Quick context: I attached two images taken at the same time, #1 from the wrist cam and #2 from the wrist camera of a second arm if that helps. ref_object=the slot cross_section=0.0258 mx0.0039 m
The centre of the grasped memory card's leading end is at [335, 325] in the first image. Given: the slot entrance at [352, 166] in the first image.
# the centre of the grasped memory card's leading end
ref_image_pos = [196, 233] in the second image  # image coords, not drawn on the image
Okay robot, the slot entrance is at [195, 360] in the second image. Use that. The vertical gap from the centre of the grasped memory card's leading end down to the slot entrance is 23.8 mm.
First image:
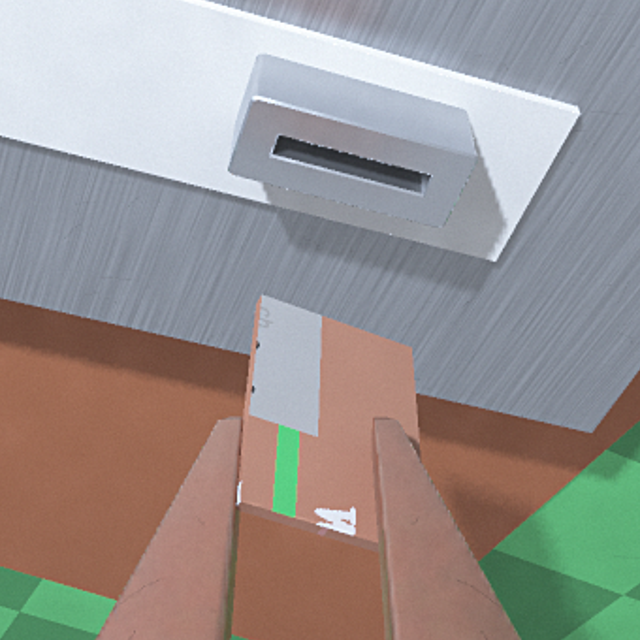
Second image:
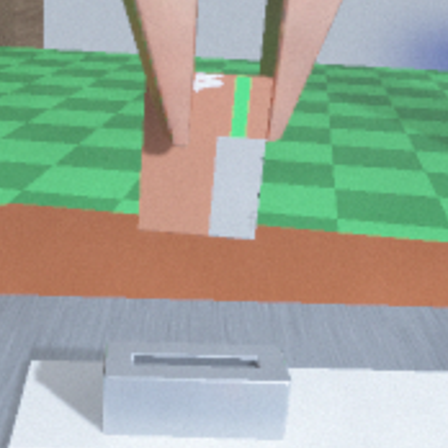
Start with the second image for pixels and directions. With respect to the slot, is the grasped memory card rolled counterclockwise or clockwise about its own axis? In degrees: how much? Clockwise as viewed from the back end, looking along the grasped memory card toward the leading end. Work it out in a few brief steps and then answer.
Across its leading end, its midline runs from [138, 228] to [254, 238]
Matched to the slot, that would run from [138, 230] to [253, 236]
So it's rolled about 7° clockwise
Answer: clockwise, 7 degrees
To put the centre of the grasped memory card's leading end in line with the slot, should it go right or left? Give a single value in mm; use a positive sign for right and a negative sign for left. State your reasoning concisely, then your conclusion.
Leading end at [196, 233], slot at [195, 360]
Gap along the axis ≈ 23.8 mm
Pushed straight in, it lands at [189, 335]
Its miss has a component of 8.0 px left
Scale that way ≈ 4.68 px/mm
Offset = 8.0 / 4.68 = 1.7 mm
Answer: 1.7
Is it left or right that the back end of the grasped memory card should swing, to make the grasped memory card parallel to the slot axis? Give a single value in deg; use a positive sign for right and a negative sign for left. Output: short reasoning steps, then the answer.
Leading end at [196, 233]
30 mm back along its center line: [208, 84]
If it were straight, that would be at [205, 84]
The difference has a component of 2.3 px right
At about 5.26 px/mm, that's 2.3 / 5.26 = 0.4 mm
Its back end leans asin(0.4 / 30) = 1° that way, so its leading end points left
Answer: -1
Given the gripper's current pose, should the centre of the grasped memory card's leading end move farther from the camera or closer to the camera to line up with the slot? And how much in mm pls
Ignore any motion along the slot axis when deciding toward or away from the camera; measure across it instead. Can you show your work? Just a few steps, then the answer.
The second image: leading end at [196, 233], slot at [195, 360]
The first image: leading end at [335, 325], slot at [352, 166]
Let g be the gap along the axis, d the offset away from the second image's camera, and s the offset to the right in the second image
s ≈ -1.7 mm
In the second image it looks 26.2 mm out along the axis: 0.88 g + 0.48 d = 26.2
In the first image it looks -3.4 mm across the axis (right is positive): -0.44 d - 0.9 s = -3.4
Solving: g = 23.7 mm, d = 11.2 mm
Answer: closer, 11.2 mm
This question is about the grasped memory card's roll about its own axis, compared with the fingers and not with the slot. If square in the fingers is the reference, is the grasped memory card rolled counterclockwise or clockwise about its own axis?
clockwise
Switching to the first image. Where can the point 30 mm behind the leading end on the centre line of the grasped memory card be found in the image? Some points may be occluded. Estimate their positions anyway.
[332, 517]
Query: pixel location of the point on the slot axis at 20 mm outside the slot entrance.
[355, 250]
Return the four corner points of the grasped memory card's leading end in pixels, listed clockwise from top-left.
[262, 293], [411, 346], [405, 355], [256, 302]
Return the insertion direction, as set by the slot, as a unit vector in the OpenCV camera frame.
[0.02, -0.53, 0.85]
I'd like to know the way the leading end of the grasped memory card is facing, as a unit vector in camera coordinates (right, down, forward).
[0.04, -0.53, 0.84]
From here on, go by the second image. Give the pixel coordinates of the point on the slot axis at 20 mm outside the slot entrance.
[201, 271]
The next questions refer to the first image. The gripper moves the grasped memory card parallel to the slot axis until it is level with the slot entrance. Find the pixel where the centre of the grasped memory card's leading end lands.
[334, 218]
